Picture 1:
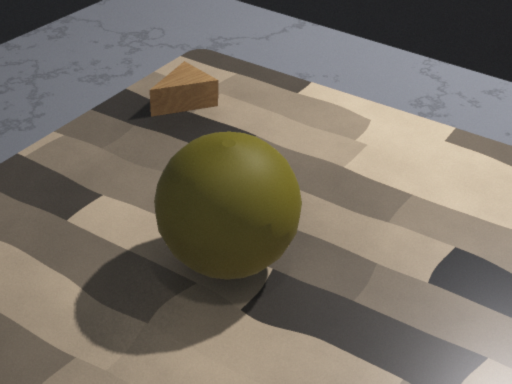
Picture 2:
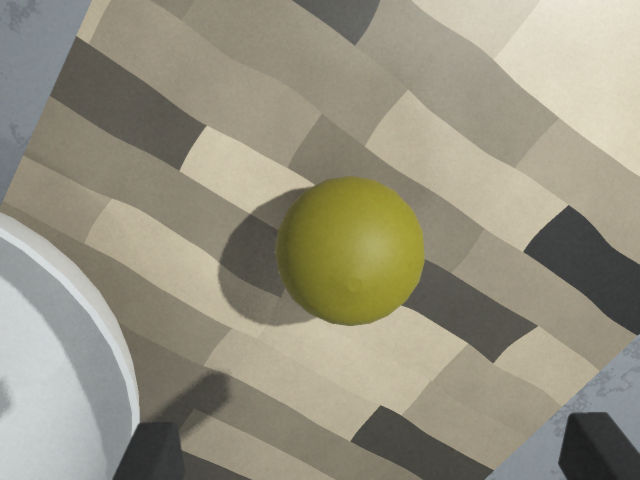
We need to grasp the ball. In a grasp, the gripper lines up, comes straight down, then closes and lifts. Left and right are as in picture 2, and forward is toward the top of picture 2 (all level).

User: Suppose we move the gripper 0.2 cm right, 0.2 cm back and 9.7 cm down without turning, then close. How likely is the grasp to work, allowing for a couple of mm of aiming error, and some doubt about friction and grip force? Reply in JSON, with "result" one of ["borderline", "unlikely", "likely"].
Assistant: {"result": "borderline"}

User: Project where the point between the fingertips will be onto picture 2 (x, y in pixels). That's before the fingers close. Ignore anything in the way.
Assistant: (351, 259)

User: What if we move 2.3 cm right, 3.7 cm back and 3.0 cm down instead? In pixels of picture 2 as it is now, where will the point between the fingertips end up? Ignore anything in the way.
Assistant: (434, 460)

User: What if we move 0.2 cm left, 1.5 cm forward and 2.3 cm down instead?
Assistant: (354, 321)

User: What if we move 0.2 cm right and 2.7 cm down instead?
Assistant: (369, 363)

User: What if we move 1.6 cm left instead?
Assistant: (293, 443)

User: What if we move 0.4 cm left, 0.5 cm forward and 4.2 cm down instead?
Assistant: (341, 316)

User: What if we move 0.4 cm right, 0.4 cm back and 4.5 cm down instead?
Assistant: (368, 338)

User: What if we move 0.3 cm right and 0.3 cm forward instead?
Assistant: (386, 432)

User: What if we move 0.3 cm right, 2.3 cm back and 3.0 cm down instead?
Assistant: (367, 425)
